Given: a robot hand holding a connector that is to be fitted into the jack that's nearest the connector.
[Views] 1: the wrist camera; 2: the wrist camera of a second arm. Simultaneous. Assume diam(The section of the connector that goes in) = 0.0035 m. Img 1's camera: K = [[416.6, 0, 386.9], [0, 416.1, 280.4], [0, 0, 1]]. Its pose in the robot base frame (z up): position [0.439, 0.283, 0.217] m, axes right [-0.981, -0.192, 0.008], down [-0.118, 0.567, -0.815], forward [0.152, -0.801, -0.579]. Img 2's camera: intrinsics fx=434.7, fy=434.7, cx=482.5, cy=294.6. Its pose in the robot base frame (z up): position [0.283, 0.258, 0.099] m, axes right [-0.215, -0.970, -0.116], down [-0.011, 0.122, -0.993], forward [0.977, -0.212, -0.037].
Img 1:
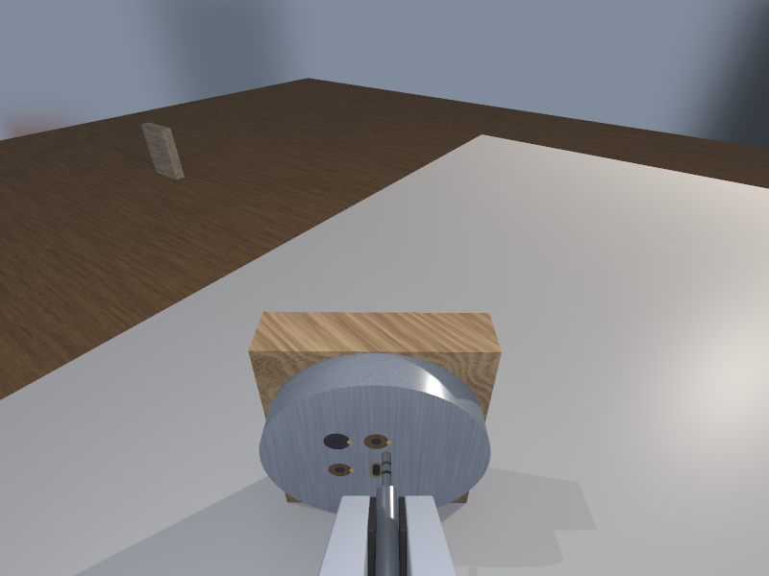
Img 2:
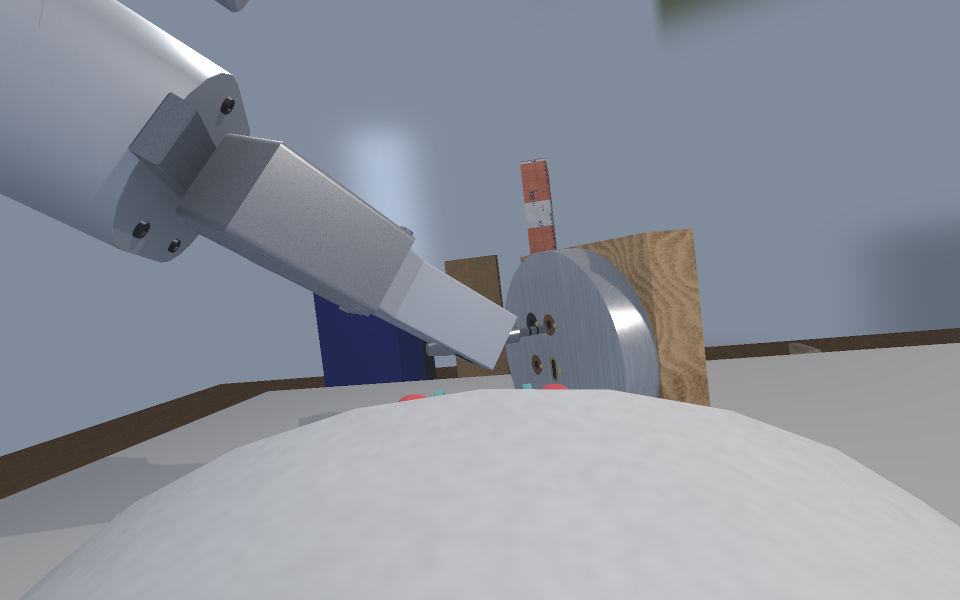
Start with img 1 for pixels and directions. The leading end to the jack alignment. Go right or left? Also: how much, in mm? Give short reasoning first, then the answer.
Leading end at (386,453), jack at (376,441)
Gap along the axis ≈ 4.4 mm
Pushed straight in, it lands at (386,442)
Its miss has a component of 10.1 px right
Scale that way ≈ 2.63 px/mm
Offset = 10.1 / 2.63 = 3.8 mm
Answer: 3.8 mm left
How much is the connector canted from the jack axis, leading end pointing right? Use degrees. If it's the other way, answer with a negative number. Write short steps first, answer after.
Leading end at (386,453)
30 mm back along its center line: (387,541)
If it were straight, that would be at (386,541)
The difference has a component of 1.1 px right
At about 3.19 px/mm, that's 1.1 / 3.19 = 0.3 mm
Its back end leans asin(0.3 / 30) = 1° that way, so its leading end points left
Answer: -1
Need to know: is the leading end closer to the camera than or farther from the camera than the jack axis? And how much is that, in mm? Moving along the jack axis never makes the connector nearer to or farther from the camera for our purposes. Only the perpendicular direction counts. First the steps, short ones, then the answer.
Img 1: leading end at (386,453), jack at (376,441)
Img 2: leading end at (545,328), jack at (549,324)
Let g be the gap along the axis, d the offset away from img 1's camera, and s the offset to the right in img 1
s ≈ 3.8 mm
In img 1 it looks 4.0 mm out along the axis: 0.83 g + 0.55 d - 0.01 s = 4.0
In img 2 it looks 1.2 mm across the axis (down is positive): 0.99 d + 0.15 s = 1.2
Solving: g = 4.4 mm, d = 0.6 mm
Answer: 0.6 mm farther
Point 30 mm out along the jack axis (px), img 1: (374,525)
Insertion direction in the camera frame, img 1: [0.00, -0.58, 0.82]
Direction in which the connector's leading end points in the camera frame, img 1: [-0.01, -0.58, 0.82]
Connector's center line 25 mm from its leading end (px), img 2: (492,338)
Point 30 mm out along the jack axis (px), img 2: (486,335)
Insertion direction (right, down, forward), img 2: [0.91, -0.12, 0.40]
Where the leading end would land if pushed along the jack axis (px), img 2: (554,326)
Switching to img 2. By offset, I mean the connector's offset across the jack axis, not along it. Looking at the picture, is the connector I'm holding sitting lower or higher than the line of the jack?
lower
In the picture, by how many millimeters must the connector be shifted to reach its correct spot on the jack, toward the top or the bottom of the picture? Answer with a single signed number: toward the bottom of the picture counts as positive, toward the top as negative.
-1.2 mm
